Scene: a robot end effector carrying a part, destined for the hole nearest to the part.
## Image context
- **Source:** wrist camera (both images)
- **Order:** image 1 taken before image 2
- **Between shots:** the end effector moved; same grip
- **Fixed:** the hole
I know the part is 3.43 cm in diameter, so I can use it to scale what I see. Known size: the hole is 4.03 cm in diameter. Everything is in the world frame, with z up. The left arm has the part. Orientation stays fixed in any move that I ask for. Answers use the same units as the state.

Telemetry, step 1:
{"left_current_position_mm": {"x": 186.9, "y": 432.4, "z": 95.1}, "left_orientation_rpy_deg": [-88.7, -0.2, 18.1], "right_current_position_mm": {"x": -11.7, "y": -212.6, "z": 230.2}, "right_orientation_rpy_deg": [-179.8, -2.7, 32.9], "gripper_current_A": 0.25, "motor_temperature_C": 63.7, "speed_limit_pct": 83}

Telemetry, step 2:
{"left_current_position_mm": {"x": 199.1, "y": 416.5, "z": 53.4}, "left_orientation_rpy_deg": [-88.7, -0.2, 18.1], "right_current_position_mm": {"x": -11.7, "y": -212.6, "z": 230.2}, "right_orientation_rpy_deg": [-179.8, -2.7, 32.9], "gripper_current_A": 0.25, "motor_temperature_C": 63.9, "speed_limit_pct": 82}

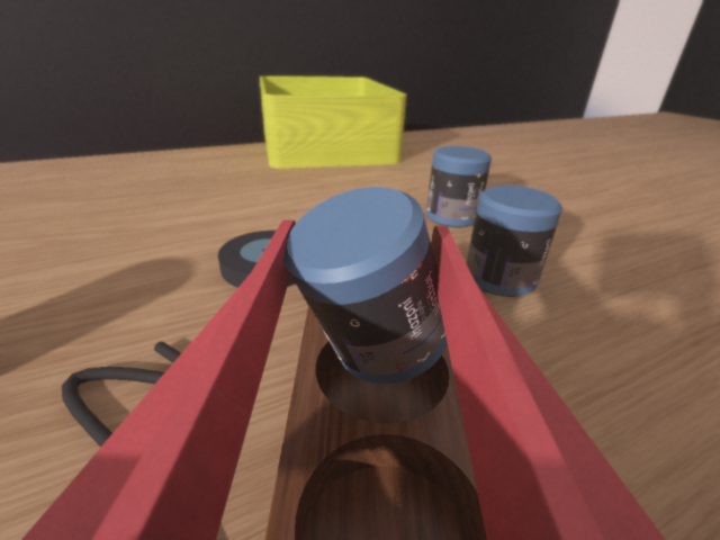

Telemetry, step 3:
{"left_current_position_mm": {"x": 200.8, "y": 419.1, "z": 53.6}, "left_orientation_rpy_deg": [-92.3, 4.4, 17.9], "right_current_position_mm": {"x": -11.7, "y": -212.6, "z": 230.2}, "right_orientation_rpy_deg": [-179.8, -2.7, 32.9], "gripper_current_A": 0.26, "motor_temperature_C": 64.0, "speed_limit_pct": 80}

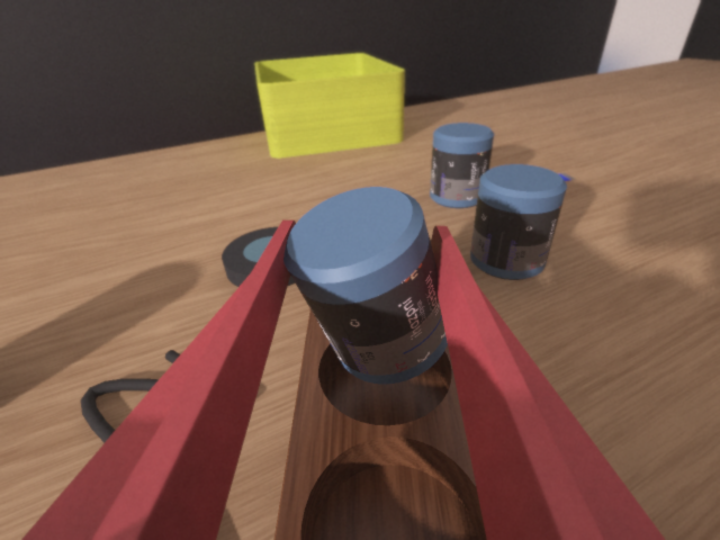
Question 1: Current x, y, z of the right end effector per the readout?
{"x": -11.7, "y": -212.6, "z": 230.2}
